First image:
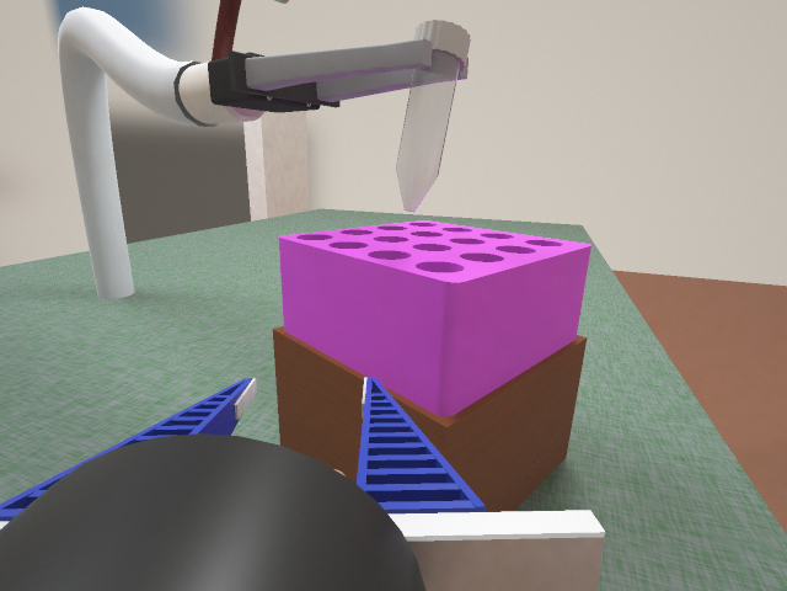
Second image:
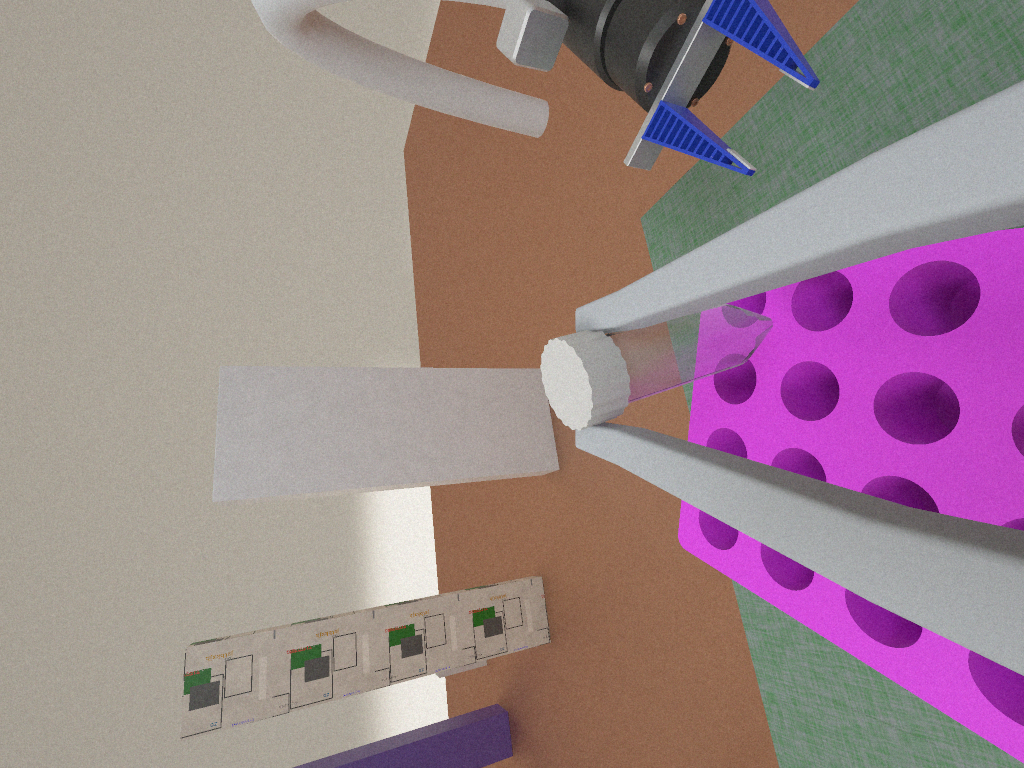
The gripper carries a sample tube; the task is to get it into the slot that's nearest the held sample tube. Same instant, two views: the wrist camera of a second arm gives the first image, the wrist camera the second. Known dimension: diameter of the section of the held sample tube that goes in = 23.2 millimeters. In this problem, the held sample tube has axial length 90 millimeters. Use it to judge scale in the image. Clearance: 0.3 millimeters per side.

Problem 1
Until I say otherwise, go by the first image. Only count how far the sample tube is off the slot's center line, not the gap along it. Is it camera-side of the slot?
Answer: No.
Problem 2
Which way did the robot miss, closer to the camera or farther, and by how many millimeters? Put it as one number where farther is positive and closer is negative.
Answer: +4.3 mm
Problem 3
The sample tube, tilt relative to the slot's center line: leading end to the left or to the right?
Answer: Left
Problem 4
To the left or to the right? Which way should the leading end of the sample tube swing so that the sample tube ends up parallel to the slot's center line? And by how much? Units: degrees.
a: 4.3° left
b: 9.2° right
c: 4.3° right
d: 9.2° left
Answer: b
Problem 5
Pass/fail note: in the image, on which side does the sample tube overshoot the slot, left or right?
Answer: Right
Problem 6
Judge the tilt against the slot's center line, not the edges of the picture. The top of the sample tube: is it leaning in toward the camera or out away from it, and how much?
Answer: Out away from the camera, 11.2 degrees
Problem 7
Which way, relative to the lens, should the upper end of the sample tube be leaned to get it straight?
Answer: Toward the lens
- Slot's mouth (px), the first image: [389, 254]
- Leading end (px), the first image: [409, 210]
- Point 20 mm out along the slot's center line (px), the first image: [390, 217]
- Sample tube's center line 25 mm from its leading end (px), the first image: [418, 164]
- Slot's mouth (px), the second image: [820, 300]
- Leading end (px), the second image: [766, 323]
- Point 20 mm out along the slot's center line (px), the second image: [785, 296]
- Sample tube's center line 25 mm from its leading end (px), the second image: [718, 338]
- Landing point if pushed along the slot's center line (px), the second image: [806, 326]
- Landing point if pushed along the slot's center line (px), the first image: [407, 253]
